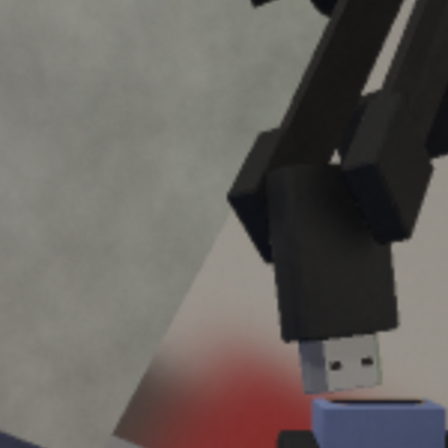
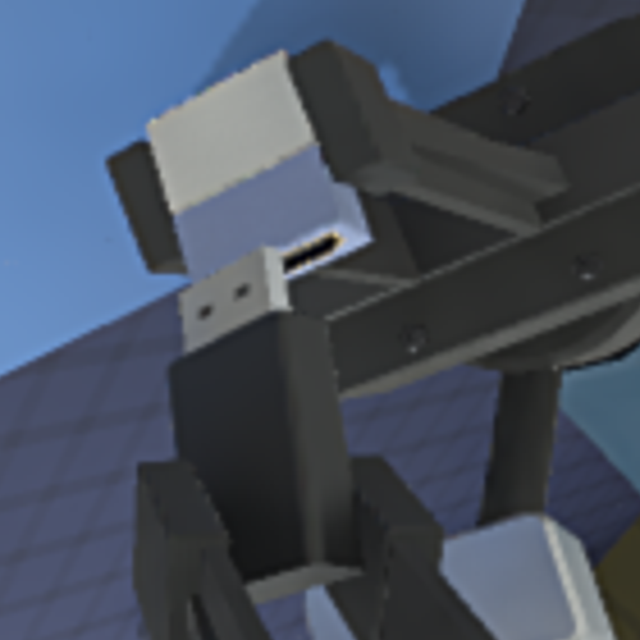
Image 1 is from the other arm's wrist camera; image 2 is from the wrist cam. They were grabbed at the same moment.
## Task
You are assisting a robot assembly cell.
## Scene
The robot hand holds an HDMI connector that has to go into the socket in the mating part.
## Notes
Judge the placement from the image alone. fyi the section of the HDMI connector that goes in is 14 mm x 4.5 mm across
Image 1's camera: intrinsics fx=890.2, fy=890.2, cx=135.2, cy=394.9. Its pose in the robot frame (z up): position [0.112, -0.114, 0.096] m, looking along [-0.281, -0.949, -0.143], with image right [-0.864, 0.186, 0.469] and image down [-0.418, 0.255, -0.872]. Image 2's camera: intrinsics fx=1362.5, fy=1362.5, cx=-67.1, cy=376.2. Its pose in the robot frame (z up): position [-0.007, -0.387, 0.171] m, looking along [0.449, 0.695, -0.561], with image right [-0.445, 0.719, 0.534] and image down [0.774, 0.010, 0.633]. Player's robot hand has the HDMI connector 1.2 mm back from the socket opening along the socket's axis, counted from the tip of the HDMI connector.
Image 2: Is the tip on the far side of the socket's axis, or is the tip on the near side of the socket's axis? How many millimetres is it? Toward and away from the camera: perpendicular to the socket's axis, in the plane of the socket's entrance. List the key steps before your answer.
Image 2: tip at (233, 272), socket at (282, 265)
Image 1: tip at (346, 389), socket at (377, 402)
Let g be the gap along the axis, d the offset away from image 2's camera, and s the offset to the right in image 2
s ≈ -5.5 mm
In image 2 it looks -1.0 mm out along the axis: 0.92 g + 0.38 d + 0.01 s = -1.0
In image 1 it looks 2.0 mm out along the axis: 0.99 g - 0.15 d - 0.01 s = 2.0
Solving: g = 1.2 mm, d = -5.3 mm
=> 5.3 mm to the near side

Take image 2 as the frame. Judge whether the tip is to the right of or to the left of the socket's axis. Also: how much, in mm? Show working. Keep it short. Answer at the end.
Tip at (233, 272), socket at (282, 265)
Gap along the axis ≈ 1.2 mm
Pushed straight in, it lands at (231, 263)
Its miss has a component of 48.3 px left
Scale that way ≈ 8.73 px/mm
Offset = 48.3 / 8.73 = 5.5 mm
=> 5.5 mm left

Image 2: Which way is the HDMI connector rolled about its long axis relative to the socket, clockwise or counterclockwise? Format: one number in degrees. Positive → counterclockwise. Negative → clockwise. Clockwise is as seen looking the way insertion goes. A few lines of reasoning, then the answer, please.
Across its tip, its midline runs from (193, 295) to (277, 247)
Matched to the socket, that would run from (180, 290) to (289, 253)
So it's rolled about 20° counterclockwise
=> 20

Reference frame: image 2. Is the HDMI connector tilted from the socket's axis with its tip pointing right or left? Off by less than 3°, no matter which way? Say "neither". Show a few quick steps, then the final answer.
Tip at (233, 272)
30 mm back along its center line: (267, 521)
If it were straight, that would be at (308, 516)
The difference has a component of 40.5 px left
At about 9.45 px/mm, that's 40.5 / 9.45 = 4.3 mm
Its back end leans asin(4.3 / 30) = 8° that way, so its tip points right
=> right
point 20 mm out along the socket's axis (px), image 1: (382, 278)
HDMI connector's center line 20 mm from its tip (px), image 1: (334, 271)
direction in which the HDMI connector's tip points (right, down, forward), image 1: [0.12, 0.99, 0.05]
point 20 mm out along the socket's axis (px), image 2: (331, 420)
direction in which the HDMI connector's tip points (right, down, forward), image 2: [-0.04, -0.93, 0.38]
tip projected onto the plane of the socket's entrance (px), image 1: (346, 395)

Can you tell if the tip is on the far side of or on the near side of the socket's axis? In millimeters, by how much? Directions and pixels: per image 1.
5.7 mm to the far side

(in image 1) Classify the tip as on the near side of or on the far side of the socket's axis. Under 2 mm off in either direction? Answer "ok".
far side
